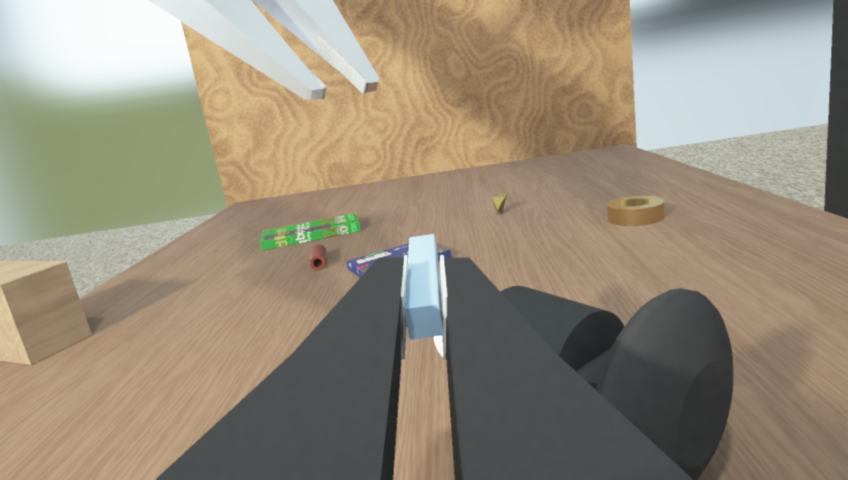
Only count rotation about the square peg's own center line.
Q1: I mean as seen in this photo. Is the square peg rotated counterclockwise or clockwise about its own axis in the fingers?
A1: Counterclockwise
